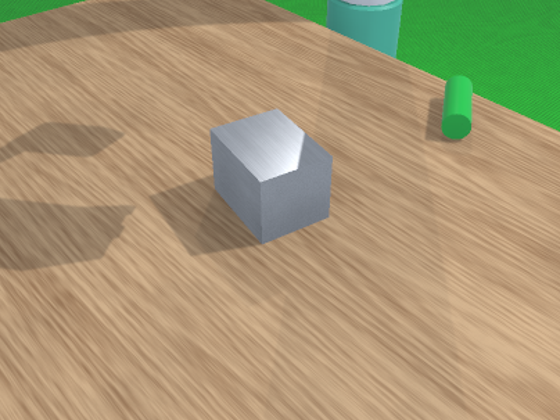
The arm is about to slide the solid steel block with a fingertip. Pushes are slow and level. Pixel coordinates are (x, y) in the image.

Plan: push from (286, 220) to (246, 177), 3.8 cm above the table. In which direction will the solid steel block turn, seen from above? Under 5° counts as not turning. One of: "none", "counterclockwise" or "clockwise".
clockwise
